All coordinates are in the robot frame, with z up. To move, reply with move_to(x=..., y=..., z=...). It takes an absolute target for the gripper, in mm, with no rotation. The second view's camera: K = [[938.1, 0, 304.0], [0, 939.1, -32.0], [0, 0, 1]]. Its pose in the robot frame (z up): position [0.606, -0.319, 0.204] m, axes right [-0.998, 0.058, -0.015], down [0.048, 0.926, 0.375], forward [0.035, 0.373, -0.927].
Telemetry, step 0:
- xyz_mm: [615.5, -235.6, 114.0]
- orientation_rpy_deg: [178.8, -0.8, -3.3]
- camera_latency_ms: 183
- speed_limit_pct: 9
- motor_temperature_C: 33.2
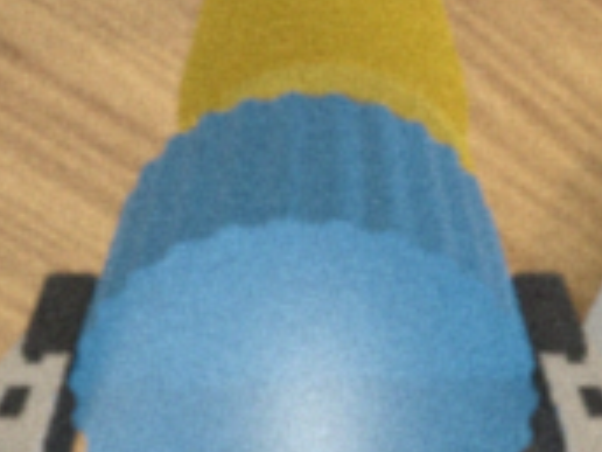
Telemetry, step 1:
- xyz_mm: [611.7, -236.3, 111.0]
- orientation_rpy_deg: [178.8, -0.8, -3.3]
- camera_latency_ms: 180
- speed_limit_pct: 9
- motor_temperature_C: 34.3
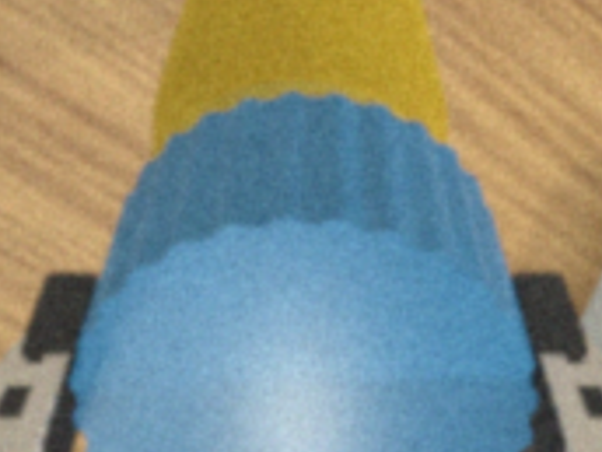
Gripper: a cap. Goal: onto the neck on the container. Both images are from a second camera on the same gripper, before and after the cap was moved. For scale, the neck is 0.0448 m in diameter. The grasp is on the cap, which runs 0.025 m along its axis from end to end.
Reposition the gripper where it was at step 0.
move_to(x=615.5, y=-235.6, z=114.0)

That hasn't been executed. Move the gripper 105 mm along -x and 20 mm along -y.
move_to(x=506.7, y=-256.3, z=111.0)

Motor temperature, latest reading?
34.3 C
